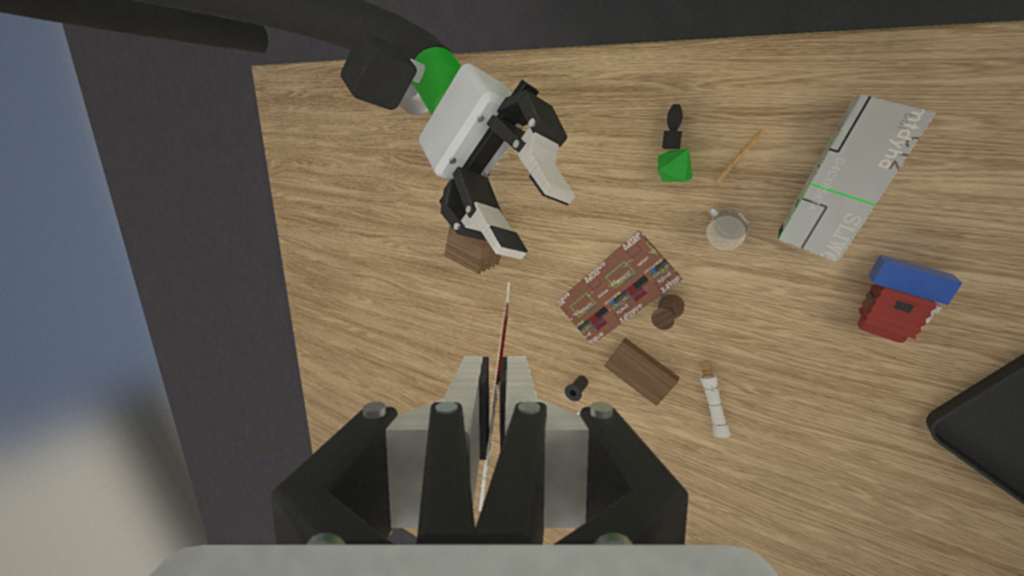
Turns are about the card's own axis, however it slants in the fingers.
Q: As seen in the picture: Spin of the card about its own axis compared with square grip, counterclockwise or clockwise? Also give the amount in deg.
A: clockwise, 8°
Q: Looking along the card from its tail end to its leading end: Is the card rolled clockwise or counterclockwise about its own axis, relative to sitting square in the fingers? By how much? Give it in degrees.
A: clockwise, 8°
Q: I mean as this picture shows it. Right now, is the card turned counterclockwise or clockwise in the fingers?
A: clockwise
